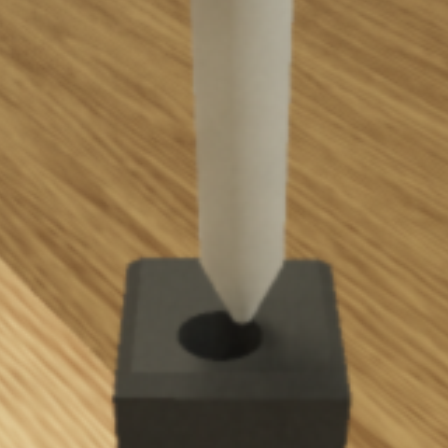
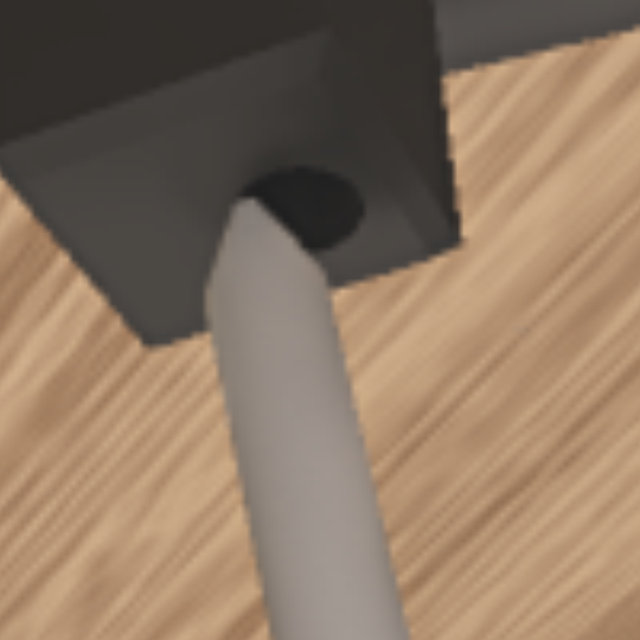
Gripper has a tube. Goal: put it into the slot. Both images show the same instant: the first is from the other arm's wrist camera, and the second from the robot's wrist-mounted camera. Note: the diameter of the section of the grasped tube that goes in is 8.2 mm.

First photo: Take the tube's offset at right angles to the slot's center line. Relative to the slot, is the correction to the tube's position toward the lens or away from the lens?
Toward the lens

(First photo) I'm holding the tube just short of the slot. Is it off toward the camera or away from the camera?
It's off away from the camera.

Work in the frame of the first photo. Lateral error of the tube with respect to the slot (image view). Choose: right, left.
Right

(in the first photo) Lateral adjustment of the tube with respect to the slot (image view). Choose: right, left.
Left

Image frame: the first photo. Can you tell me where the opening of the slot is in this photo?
[220, 335]

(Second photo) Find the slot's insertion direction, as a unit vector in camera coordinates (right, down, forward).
[-0.09, -0.88, 0.46]

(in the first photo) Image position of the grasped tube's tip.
[242, 316]

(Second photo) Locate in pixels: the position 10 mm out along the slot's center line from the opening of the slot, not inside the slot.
[308, 330]

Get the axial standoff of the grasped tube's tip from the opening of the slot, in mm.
0.4 mm

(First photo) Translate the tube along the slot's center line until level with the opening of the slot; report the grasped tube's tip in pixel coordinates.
[242, 320]

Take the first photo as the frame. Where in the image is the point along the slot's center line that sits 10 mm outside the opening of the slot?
[220, 248]

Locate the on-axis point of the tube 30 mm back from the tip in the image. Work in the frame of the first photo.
[241, 33]

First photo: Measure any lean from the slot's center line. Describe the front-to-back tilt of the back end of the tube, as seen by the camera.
Leaning toward the camera

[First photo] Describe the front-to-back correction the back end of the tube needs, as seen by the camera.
Leaning away from the camera

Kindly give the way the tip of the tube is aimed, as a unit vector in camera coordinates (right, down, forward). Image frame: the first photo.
[-0.01, 0.64, 0.77]

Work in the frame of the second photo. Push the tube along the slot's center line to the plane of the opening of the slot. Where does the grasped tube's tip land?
[247, 205]

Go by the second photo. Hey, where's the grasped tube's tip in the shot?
[247, 210]

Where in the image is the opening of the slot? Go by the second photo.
[298, 212]

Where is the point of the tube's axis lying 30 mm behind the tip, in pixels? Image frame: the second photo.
[327, 576]

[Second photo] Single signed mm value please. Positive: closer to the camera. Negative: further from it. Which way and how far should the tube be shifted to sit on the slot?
-1.1
